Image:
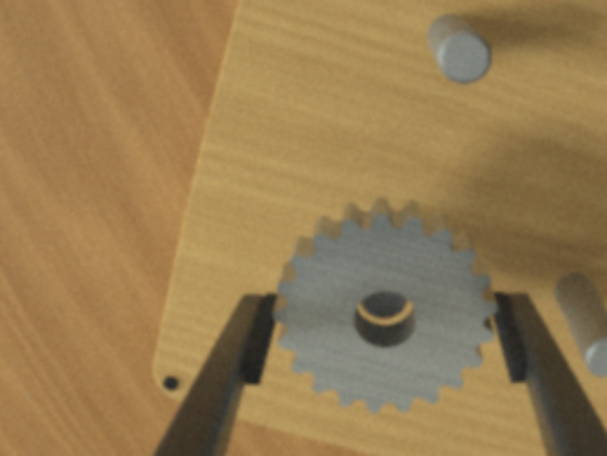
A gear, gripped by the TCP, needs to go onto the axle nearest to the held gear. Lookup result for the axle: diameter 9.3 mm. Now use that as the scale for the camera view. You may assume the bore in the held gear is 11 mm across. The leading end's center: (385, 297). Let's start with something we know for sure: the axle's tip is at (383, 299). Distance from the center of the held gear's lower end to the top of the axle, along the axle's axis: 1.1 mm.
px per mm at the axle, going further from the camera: 4.9
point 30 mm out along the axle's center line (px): (383, 384)
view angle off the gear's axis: 25 degrees
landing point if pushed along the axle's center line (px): (384, 295)
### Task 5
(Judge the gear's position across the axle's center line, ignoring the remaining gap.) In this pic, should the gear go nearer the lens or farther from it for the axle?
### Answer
Farther
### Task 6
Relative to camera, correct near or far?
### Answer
Far
